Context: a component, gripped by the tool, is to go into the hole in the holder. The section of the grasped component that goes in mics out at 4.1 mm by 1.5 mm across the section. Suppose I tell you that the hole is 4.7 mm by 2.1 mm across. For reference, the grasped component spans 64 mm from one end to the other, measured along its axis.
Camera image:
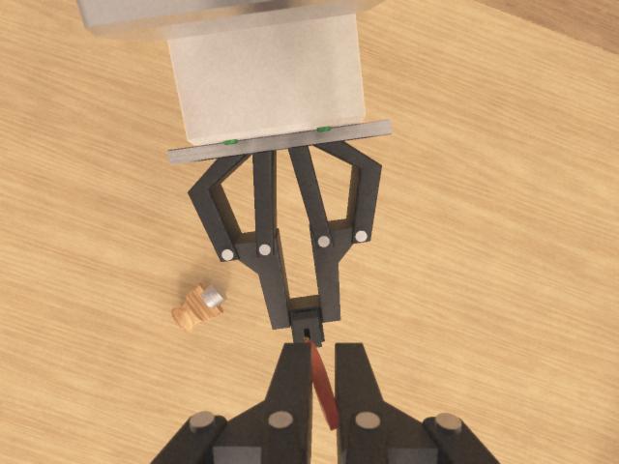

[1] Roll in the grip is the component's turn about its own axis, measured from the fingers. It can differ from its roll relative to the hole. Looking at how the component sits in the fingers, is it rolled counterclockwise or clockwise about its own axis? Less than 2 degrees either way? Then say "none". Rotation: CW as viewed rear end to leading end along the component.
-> counterclockwise
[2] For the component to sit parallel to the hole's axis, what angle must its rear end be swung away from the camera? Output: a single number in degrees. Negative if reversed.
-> 8
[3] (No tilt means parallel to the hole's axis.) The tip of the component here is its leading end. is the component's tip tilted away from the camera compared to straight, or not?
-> yes
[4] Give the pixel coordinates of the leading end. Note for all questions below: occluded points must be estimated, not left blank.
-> (307, 341)
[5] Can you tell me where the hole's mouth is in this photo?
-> (307, 334)
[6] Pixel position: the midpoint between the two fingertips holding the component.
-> (323, 377)
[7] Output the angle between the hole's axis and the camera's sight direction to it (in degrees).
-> 22 degrees
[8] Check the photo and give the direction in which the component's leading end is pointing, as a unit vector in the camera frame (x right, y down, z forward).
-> [-0.10, 0.00, 1.00]
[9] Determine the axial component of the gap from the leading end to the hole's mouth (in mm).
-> 7.5 mm
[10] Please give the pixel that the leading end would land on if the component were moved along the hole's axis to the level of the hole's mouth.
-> (307, 333)
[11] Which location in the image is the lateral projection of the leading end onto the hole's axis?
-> (307, 341)
